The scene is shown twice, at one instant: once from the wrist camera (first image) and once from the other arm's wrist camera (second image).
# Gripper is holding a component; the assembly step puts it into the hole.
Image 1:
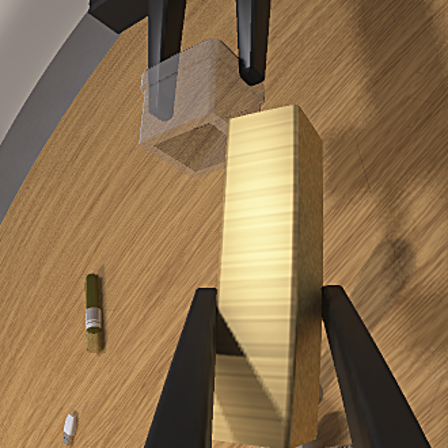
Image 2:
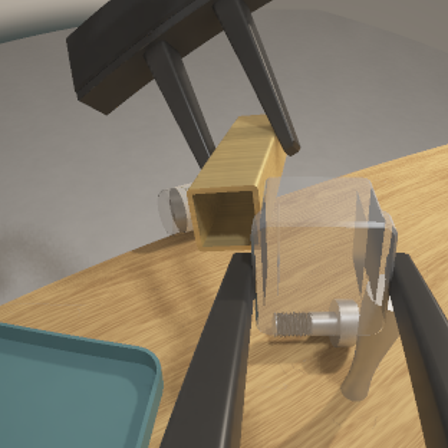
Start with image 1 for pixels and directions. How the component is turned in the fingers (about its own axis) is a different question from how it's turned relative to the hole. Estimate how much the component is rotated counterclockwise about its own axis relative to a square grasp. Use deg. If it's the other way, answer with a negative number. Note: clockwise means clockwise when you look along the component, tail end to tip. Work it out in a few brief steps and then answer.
Across its tip, its midline runs from [243, 137] to [311, 124]
Square in the fingers, that would run from [239, 128] to [313, 133]
So it's rolled about 27° counterclockwise
So: 27
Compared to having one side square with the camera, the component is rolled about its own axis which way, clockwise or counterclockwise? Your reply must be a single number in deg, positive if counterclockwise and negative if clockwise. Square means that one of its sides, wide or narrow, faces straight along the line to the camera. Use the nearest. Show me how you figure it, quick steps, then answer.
Across its tip, its midline runs from [243, 137] to [311, 124]
Square to the camera, that would run from [239, 129] to [313, 132]
So it's rolled about 24° counterclockwise
So: 24
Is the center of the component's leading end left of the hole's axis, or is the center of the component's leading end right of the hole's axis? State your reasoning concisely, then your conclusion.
Tip at [276, 130], hole at [201, 149]
Gap along the axis ≈ 2.4 mm
Pushed straight in, it lands at [276, 123]
Its miss has a component of 74.8 px right
Scale that way ≈ 3.52 px/mm
Offset = 74.8 / 3.52 = 21.2 mm
So: Right
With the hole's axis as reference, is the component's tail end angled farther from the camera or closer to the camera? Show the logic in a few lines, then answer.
If it were straight, the component would be seen about 56° from end-on
It's seen about 58° from end-on
Its tail end leans 58 - 56 = 2° farther from the camera, so its tip points closer to the camera
So: Farther
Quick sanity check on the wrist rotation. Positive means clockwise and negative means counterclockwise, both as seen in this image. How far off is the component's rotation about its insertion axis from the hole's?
4°
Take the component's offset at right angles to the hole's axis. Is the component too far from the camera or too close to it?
Too close to the camera, by 13.5 mm.
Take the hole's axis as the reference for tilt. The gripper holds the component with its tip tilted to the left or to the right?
The tip is tilted to the right.
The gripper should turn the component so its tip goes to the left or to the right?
So the tip goes to the left.
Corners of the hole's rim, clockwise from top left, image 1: [153, 145], [209, 122], [249, 154], [195, 171]
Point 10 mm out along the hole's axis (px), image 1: [200, 178]
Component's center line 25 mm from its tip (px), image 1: [274, 215]
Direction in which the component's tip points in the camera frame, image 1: [0.05, -0.99, 0.10]
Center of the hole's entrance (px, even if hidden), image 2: [317, 224]
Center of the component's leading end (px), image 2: [226, 219]
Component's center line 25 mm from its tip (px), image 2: [240, 184]
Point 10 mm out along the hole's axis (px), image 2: [315, 208]
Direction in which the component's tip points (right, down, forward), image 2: [-0.07, 0.59, -0.80]
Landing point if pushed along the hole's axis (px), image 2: [224, 223]
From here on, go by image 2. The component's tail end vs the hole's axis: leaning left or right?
Right
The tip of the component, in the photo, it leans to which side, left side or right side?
left
